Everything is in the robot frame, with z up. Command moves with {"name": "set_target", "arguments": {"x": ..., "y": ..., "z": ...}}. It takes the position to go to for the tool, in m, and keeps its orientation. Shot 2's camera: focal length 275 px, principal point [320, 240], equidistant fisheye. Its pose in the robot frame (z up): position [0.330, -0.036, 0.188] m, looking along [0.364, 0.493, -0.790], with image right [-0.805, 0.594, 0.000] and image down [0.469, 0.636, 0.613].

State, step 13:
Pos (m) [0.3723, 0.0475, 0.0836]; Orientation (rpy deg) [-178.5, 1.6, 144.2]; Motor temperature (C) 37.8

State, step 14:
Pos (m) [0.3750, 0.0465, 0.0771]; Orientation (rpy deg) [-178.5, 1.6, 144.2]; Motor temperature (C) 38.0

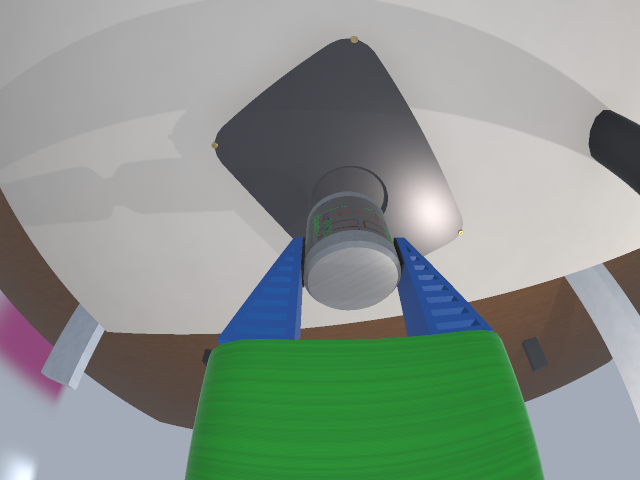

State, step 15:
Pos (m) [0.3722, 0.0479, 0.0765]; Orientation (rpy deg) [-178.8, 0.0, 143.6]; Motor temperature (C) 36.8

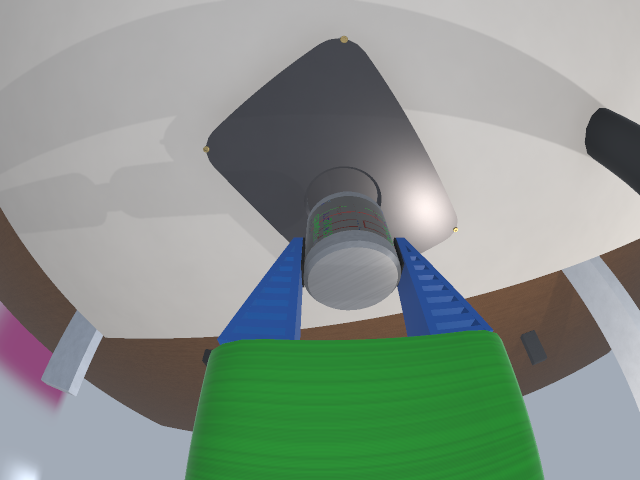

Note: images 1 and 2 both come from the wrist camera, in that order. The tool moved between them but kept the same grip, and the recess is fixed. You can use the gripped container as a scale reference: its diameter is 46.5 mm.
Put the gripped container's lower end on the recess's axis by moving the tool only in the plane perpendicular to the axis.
{"name": "set_target", "arguments": {"x": 0.3721, "y": 0.0482, "z": 0.0765}}
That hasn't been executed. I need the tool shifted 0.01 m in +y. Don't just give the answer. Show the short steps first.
Now at [0.3722, 0.0479, 0.0765]
Move by [0.0000, 0.0100, 0.0000]
x: 0.3722 + 0.0000 = 0.3722
y: 0.0479 + 0.0100 = 0.0579
z: 0.0765 + 0.0000 = 0.0765
Answer: {"name": "set_target", "arguments": {"x": 0.3722, "y": 0.0579, "z": 0.0765}}
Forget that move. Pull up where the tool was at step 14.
[0.3750, 0.0465, 0.0771]
